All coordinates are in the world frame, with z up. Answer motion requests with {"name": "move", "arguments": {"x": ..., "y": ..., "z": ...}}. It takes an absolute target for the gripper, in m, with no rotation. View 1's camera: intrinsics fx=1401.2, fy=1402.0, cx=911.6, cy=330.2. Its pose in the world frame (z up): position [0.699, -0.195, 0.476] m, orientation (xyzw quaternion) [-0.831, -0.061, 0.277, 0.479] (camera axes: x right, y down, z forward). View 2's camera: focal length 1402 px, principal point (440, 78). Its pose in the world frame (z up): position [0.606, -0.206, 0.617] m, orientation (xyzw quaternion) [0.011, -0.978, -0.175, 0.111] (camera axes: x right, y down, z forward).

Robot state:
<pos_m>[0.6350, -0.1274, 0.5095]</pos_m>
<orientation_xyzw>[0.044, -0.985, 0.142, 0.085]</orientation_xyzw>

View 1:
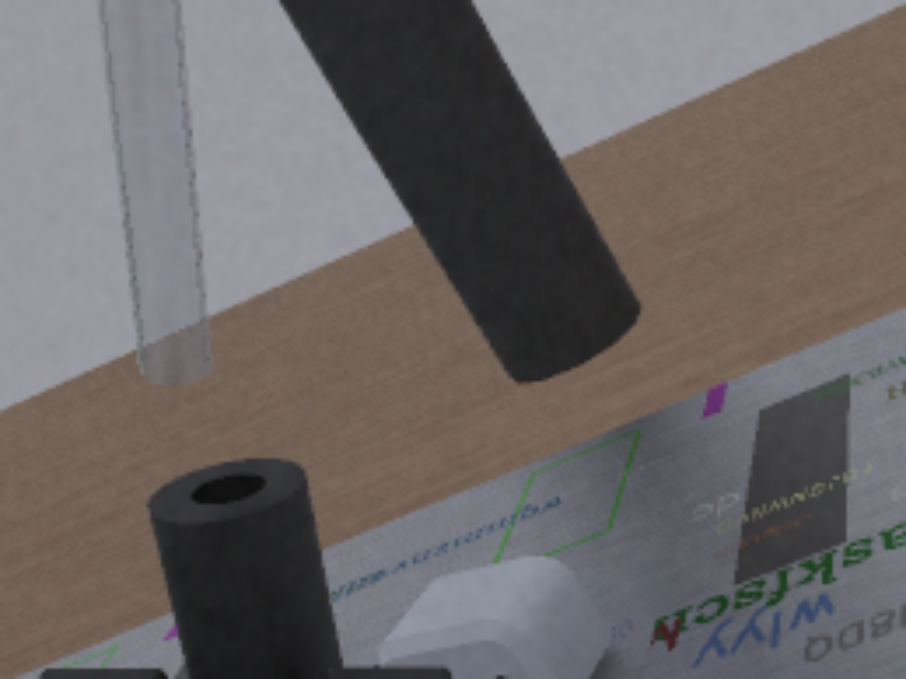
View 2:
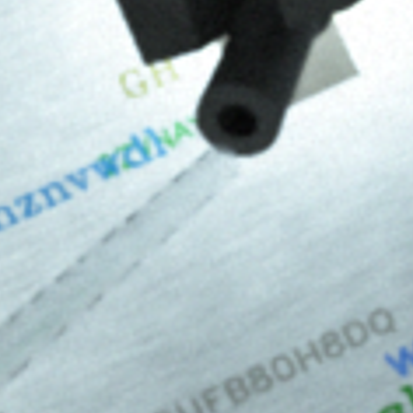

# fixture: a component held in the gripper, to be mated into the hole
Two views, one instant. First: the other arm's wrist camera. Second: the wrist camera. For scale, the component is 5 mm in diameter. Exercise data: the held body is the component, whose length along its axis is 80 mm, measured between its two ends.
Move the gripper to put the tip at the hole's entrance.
{"name": "move", "arguments": {"x": 0.6323, "y": -0.1285, "z": 0.4987}}
